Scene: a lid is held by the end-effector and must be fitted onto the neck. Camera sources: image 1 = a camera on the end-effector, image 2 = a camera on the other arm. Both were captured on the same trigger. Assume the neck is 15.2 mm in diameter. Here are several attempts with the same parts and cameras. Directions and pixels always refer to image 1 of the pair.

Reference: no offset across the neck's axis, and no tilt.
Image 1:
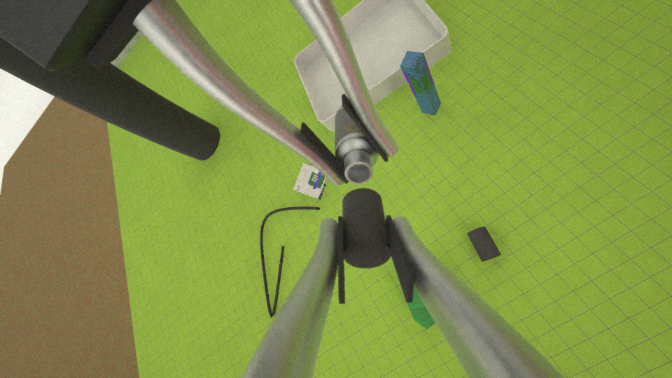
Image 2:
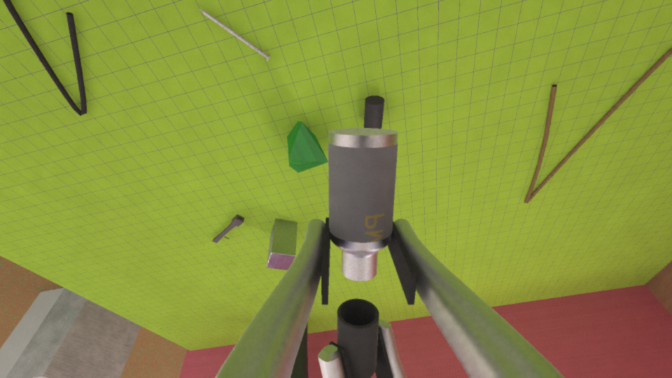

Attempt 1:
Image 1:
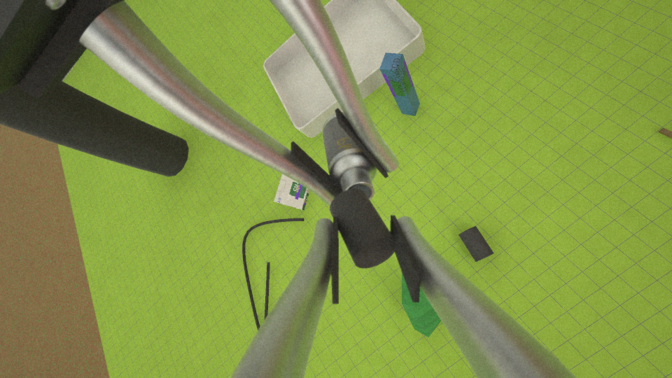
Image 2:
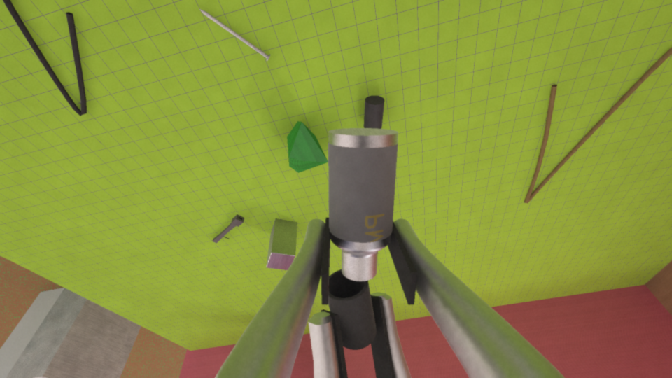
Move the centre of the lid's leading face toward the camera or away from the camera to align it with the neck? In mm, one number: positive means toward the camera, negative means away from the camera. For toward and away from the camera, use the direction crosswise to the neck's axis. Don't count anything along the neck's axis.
0.1

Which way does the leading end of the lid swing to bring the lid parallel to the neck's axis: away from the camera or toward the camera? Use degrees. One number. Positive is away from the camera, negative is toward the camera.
3

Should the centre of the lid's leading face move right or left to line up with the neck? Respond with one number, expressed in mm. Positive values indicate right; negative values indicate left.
6.2
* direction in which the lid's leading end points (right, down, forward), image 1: [-0.34, -0.64, 0.69]

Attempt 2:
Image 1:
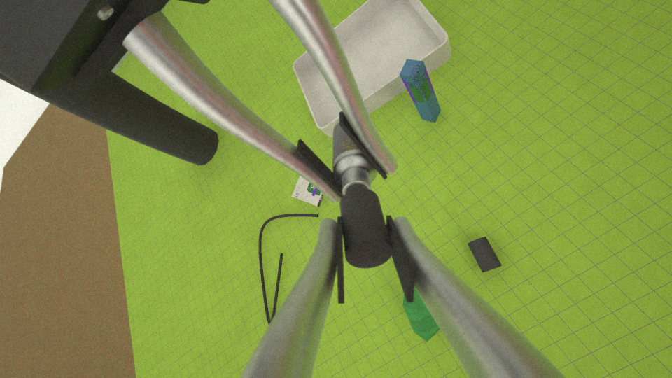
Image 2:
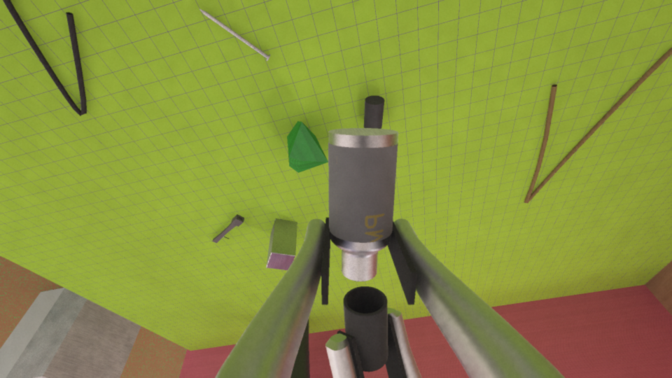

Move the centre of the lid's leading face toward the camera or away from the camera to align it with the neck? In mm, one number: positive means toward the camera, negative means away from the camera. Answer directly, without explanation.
-4.2

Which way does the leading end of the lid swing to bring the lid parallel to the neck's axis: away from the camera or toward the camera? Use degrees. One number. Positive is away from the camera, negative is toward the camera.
-1

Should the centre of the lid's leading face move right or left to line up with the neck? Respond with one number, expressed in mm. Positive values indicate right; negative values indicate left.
-0.6
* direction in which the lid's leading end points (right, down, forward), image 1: [-0.07, -0.65, 0.75]

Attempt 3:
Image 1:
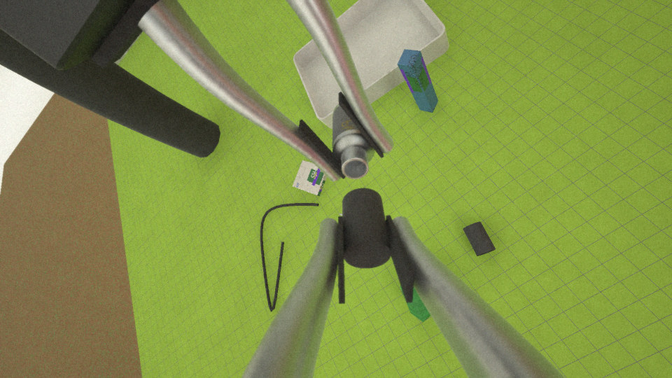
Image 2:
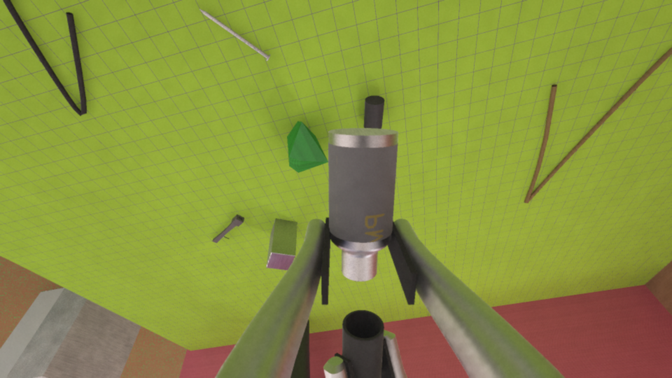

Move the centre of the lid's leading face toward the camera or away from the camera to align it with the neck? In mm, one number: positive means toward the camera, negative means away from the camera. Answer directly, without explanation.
-1.8

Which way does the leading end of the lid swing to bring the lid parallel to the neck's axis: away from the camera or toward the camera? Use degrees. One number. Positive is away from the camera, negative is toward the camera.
0

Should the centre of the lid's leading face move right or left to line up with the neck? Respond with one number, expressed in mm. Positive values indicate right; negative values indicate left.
-1.8
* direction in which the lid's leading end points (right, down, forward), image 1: [-0.01, -0.68, 0.73]

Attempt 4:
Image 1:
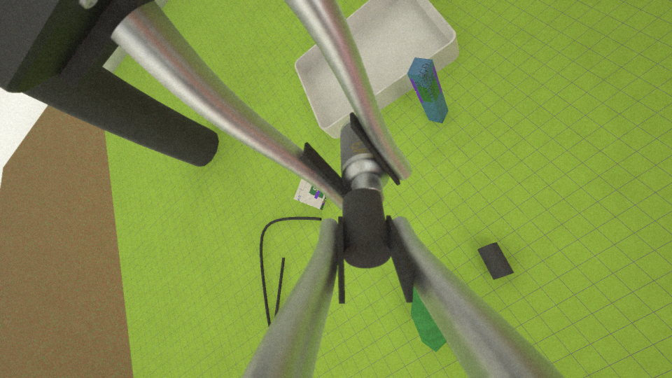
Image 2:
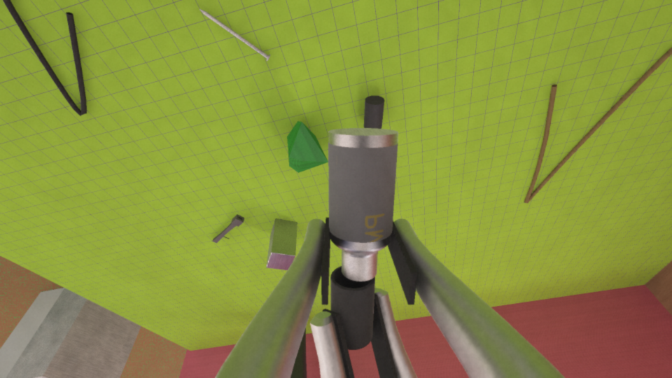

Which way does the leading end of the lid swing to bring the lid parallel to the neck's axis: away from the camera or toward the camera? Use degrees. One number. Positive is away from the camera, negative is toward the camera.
0

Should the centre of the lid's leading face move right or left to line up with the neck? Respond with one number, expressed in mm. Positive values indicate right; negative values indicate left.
3.3
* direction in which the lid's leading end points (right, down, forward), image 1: [0.00, -0.67, 0.74]

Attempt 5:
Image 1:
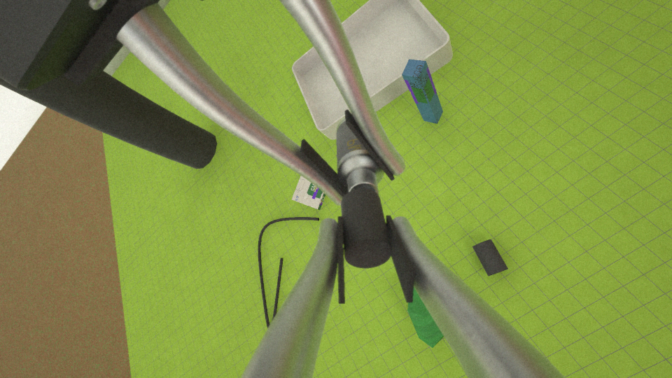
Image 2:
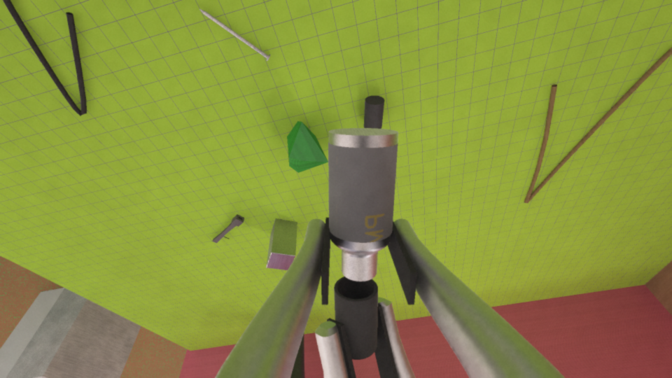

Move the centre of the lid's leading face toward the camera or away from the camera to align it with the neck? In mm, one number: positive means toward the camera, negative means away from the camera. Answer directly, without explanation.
-0.8

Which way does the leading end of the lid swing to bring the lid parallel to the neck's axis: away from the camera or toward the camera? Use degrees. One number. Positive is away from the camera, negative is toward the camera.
-1

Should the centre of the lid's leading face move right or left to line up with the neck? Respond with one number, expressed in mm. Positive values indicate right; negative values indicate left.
2.0
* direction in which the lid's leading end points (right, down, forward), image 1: [-0.03, -0.65, 0.76]
